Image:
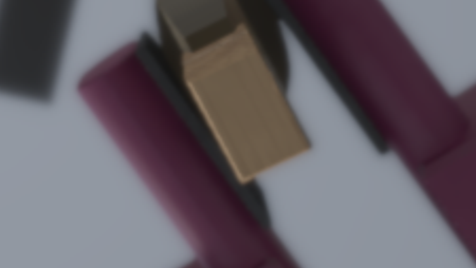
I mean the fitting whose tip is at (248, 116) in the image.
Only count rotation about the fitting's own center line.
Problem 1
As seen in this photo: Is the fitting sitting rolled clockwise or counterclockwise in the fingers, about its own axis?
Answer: Clockwise
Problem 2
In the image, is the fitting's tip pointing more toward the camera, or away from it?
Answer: Toward
